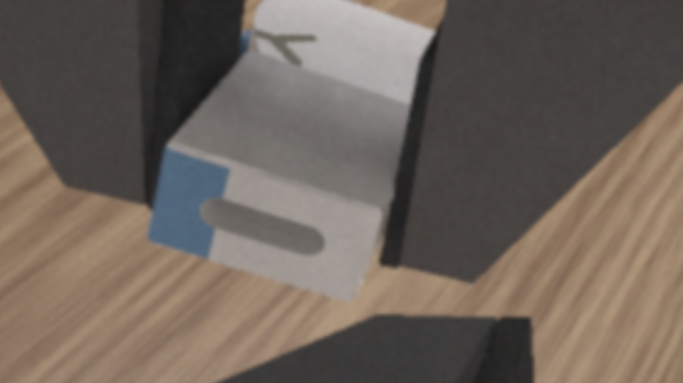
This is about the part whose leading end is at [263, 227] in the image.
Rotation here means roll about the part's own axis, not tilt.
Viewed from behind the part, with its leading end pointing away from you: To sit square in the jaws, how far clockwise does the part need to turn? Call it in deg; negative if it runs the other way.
5
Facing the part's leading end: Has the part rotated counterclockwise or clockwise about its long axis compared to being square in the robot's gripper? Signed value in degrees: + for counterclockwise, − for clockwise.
-5
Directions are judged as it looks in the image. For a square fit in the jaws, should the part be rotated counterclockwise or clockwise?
counterclockwise
